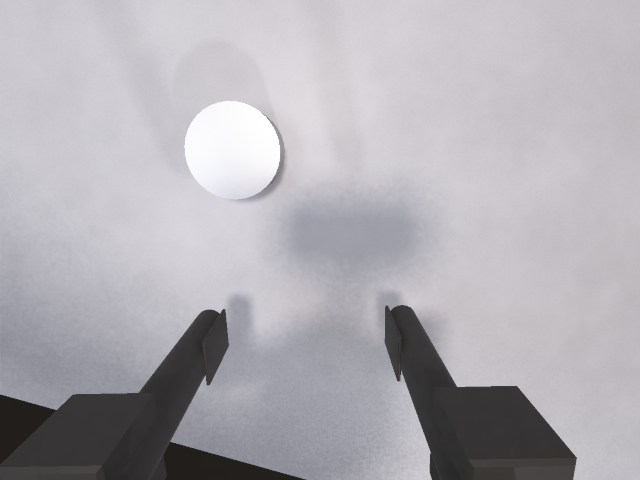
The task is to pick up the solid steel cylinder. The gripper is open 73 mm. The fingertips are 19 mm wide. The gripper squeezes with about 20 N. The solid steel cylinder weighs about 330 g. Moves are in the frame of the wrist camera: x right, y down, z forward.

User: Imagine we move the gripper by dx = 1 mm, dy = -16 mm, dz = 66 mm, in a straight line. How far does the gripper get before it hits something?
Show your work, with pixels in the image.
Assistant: Path of the gripper's tip: (305, 325) to (310, 276)
Height above the table: 58 mm to -10 mm
After 59 mm, a finger hits the table at (370, 266).
Answer: About 59 mm

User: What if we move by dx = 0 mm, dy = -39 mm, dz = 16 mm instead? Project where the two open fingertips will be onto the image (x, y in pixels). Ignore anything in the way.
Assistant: (235, 242) and (379, 239)

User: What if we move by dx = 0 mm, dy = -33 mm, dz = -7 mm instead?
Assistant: (223, 256) and (387, 252)

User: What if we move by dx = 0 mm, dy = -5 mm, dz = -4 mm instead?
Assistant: (225, 319) and (386, 315)

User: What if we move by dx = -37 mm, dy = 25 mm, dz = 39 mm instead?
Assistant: (180, 354) and (308, 352)
